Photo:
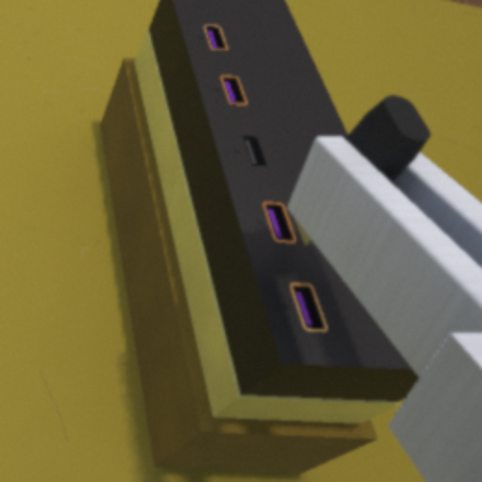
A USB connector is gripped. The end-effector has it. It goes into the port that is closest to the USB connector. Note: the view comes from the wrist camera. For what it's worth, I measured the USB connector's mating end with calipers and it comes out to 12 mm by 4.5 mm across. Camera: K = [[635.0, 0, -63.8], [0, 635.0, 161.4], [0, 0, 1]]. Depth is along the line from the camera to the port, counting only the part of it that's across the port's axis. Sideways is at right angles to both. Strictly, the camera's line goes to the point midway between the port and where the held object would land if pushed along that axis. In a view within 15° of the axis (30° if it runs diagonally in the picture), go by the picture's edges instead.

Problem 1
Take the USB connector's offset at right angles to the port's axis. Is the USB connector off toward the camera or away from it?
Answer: toward

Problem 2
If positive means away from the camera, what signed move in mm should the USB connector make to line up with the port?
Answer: +7.2 mm

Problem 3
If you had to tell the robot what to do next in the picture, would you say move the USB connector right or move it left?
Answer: I'd say move it left.
